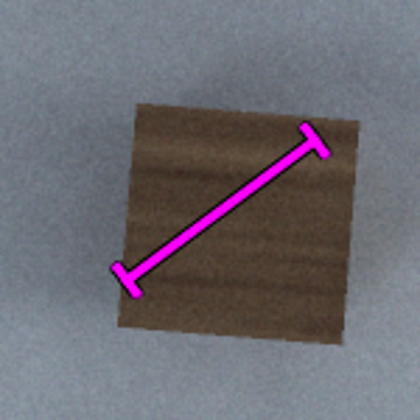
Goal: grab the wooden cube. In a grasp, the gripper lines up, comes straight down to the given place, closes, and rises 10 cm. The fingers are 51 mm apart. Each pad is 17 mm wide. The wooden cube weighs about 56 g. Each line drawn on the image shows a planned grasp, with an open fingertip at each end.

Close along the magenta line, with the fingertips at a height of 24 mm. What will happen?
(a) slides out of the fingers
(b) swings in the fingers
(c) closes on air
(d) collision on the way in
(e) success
d
